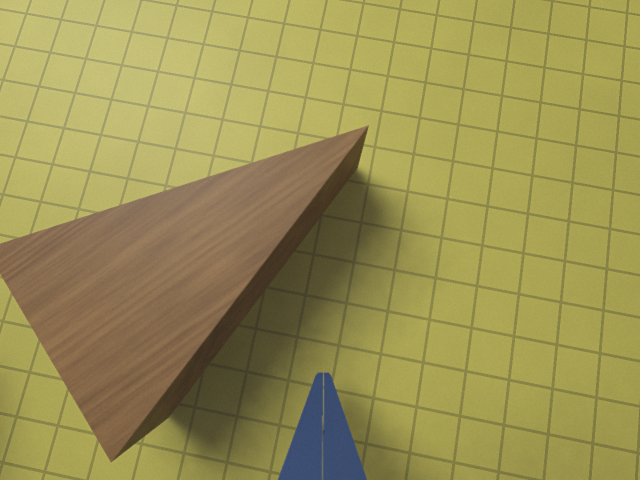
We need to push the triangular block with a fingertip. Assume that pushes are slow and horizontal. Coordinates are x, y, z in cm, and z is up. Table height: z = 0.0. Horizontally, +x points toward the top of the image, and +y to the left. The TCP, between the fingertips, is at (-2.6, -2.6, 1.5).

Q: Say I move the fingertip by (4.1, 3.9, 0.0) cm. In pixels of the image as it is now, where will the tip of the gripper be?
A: (220, 264)

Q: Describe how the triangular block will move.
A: It slides, and turns counterclockwise by about 10° (seen from above).
